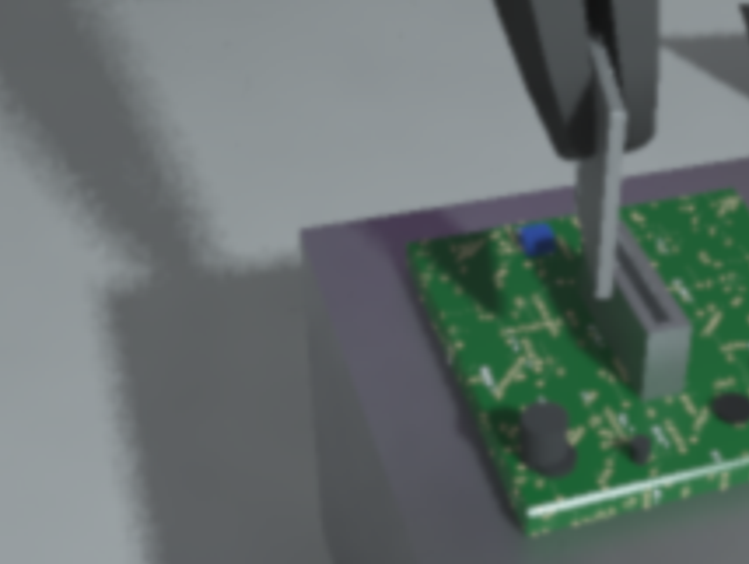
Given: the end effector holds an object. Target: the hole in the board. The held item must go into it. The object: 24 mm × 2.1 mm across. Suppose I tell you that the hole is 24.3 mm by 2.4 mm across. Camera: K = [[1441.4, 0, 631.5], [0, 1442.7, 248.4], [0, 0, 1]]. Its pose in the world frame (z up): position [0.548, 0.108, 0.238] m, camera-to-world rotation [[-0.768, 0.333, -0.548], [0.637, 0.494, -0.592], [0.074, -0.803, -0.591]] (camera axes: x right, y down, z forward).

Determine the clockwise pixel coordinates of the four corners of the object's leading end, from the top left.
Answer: (573, 206), (586, 205), (610, 297), (597, 298)
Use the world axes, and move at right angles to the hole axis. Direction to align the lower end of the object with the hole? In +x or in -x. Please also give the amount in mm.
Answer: -x, 7.5 mm
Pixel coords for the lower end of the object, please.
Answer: (591, 250)
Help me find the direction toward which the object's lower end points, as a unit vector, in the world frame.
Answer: [0.00, 0.00, -1.00]
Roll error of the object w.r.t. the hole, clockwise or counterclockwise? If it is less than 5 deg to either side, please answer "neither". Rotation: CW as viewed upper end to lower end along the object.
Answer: Clockwise
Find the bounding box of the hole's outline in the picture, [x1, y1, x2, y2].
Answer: [600, 229, 671, 321]
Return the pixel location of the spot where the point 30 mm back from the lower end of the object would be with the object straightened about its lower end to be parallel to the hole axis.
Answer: (603, 81)
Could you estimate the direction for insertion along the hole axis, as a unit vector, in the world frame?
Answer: [0.00, 0.00, -1.00]
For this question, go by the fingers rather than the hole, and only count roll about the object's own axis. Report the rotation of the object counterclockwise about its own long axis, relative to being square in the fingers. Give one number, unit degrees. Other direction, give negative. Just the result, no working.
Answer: -12
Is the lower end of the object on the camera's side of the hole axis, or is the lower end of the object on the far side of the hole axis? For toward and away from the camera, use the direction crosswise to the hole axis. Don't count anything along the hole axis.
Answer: Camera's side
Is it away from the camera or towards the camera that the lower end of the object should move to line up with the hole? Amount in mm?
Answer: Away, 3.2 mm
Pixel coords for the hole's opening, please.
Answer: (634, 274)
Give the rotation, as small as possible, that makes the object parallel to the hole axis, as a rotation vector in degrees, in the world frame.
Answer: [0, 0, 0]
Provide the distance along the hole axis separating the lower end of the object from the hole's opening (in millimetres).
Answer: 6.4 mm
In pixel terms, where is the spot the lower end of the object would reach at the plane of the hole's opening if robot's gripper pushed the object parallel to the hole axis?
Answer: (589, 282)
